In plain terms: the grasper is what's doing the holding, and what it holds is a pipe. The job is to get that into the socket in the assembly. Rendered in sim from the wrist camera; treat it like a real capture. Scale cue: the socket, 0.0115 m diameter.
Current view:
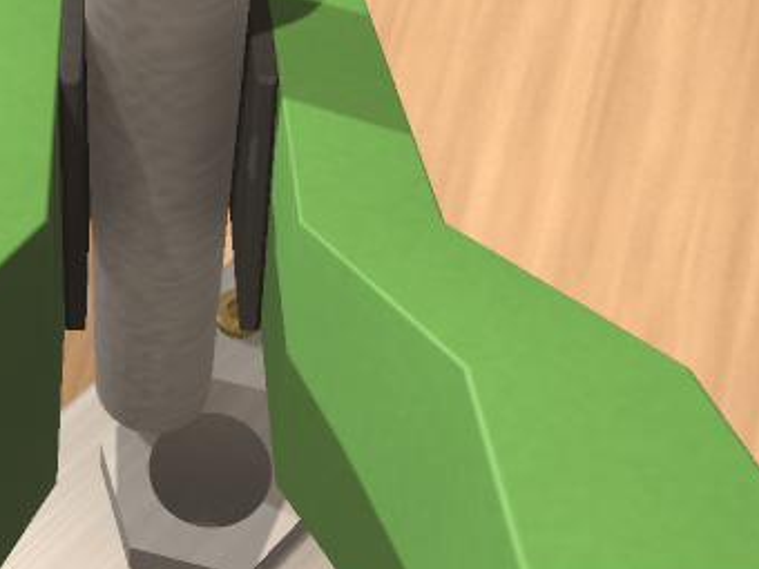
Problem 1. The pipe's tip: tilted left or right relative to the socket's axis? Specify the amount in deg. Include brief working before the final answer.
Tip at (153, 379)
50 mm back along its center line: (165, 44)
If it were straight, that would be at (165, 44)
The difference has a component of 0.0 px left
At about 14.26 px/mm, that's 0.0 / 14.26 = 0.0 mm
Its tail end leans asin(0.0 / 50) = 0° that way
Final answer: 0°
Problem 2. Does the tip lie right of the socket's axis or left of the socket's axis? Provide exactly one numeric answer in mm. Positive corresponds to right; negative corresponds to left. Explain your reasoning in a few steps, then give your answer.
Tip at (153, 379), socket at (210, 468)
Gap along the axis ≈ 2.1 mm
Pushed straight in, it lands at (152, 390)
Its miss has a component of 62.7 px left
Scale that way ≈ 10.54 px/mm
Offset = 62.7 / 10.54 = 5.9 mm
Final answer: -5.9
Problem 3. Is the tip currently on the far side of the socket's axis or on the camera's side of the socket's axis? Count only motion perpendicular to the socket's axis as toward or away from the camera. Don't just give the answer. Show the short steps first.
Tip at (153, 379), socket at (210, 468)
Gap along the axis ≈ 2.1 mm
Pushed straight in, it lands at (152, 390)
Its miss has a component of 73.7 px away from the camera
Scale that way ≈ 9.71 px/mm
Offset = 73.7 / 9.71 = 7.6 mm
Final answer: Far side
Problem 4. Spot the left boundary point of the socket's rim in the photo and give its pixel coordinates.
(148, 463)
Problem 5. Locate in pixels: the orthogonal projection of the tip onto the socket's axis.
(211, 458)
